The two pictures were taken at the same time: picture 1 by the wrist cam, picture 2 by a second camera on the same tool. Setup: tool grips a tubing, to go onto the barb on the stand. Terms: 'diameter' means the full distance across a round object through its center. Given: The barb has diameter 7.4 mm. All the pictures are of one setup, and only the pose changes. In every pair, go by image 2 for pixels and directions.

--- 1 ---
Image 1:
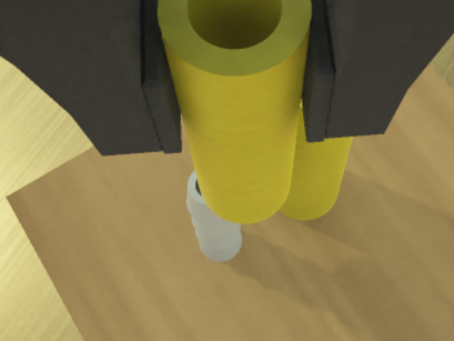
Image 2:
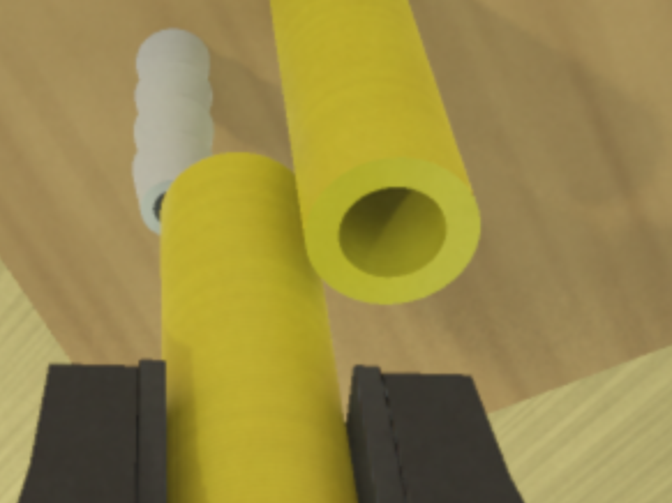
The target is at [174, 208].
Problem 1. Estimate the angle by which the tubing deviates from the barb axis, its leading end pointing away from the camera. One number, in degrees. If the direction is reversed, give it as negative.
-2
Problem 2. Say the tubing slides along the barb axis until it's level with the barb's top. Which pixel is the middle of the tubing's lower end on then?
[235, 210]
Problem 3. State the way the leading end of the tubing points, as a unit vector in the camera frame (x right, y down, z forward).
[0.00, -0.55, 0.83]

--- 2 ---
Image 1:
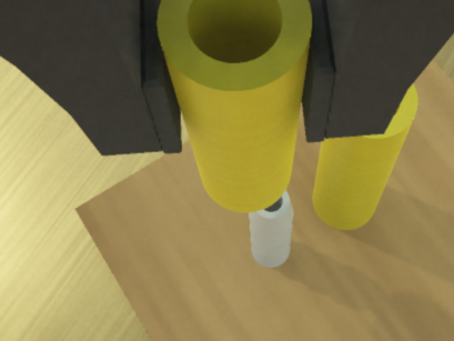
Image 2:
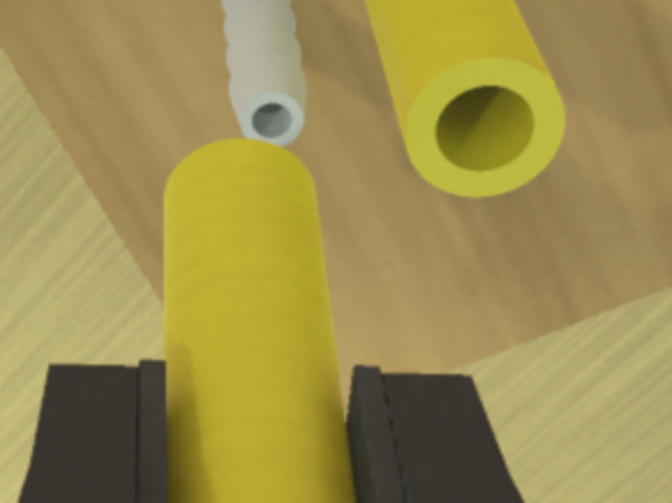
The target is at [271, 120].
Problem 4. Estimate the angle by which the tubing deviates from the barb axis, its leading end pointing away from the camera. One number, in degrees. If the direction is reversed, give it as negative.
-5
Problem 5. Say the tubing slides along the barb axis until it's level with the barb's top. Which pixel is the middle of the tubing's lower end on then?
[233, 118]
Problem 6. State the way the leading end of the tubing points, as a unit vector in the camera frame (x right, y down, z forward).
[0.01, -0.60, 0.80]

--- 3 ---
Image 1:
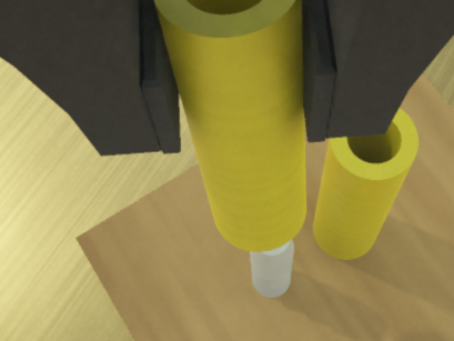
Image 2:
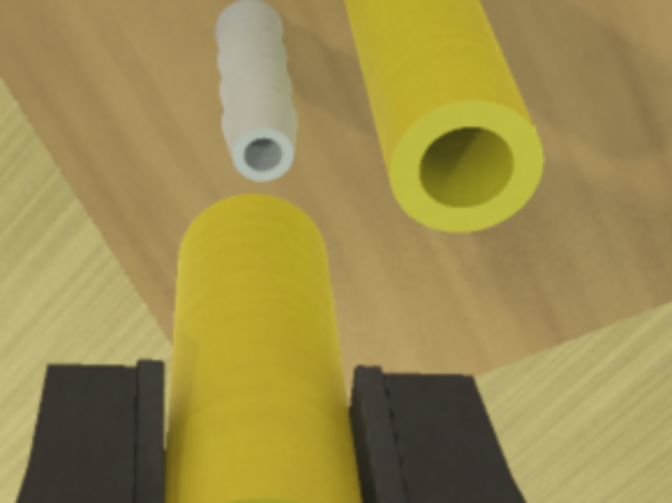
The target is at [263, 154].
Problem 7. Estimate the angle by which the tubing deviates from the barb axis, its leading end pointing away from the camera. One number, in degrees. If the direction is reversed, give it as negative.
8
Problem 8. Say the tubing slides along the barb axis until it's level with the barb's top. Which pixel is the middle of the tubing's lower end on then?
[243, 161]
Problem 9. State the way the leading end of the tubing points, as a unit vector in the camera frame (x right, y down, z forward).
[0.05, -0.40, 0.91]

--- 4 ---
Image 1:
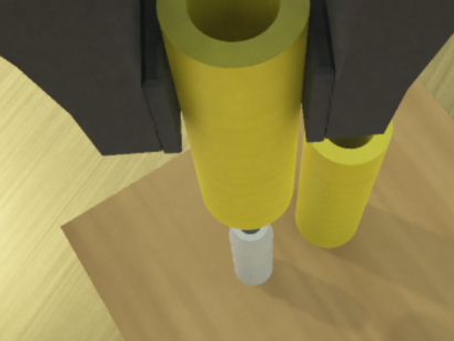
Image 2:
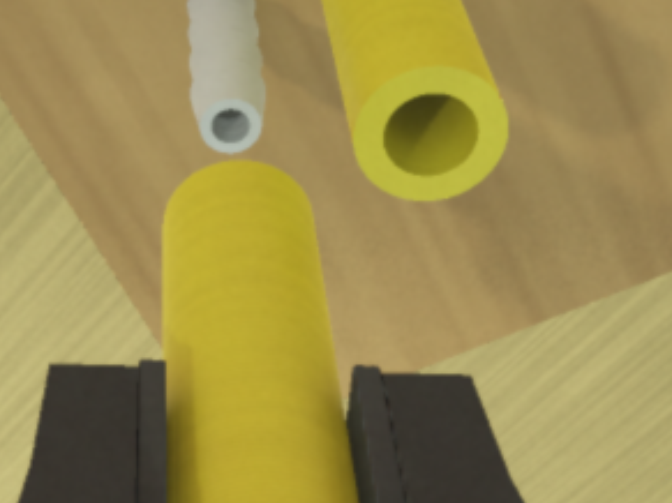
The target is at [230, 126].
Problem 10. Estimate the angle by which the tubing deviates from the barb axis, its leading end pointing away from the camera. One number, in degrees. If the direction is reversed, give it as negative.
0
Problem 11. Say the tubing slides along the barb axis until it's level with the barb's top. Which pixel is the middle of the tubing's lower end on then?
[230, 126]
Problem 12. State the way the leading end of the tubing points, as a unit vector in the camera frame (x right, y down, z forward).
[0.01, -0.52, 0.85]

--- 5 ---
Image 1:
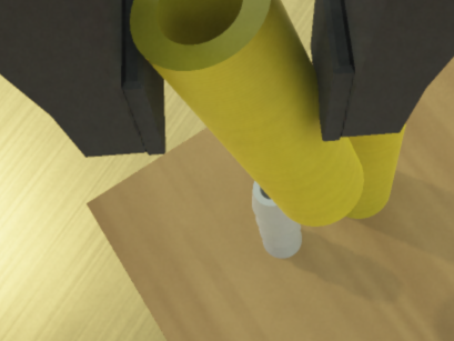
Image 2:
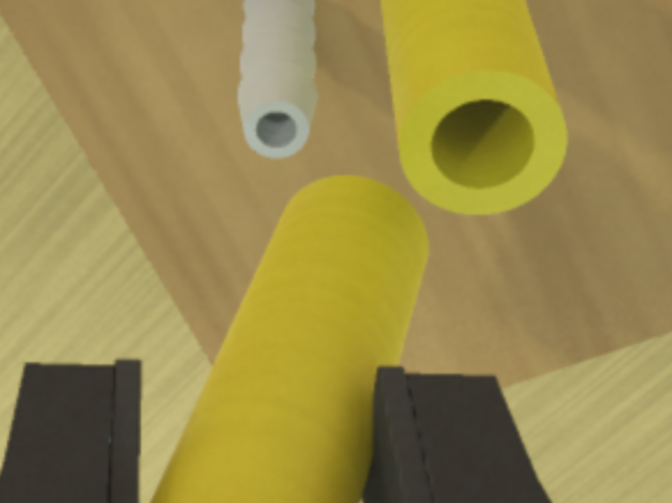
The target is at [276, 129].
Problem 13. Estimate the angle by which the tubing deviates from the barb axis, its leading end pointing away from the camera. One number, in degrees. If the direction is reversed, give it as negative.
2
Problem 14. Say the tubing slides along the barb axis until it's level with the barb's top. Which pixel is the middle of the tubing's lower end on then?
[349, 174]
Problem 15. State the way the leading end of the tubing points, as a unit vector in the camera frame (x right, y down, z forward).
[0.29, -0.47, 0.83]
